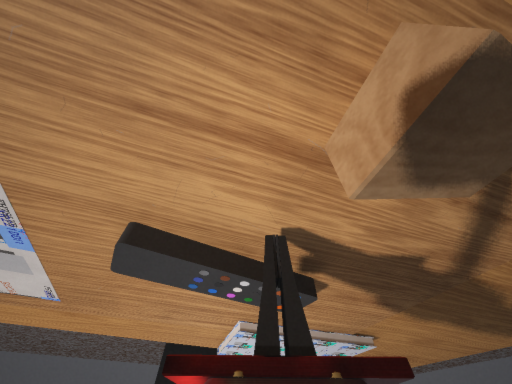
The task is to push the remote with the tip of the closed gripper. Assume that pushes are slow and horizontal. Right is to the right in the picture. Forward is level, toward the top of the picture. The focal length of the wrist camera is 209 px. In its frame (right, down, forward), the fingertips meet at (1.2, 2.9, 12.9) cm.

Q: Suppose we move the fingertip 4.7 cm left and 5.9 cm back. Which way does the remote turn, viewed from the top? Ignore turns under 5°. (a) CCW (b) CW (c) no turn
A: a
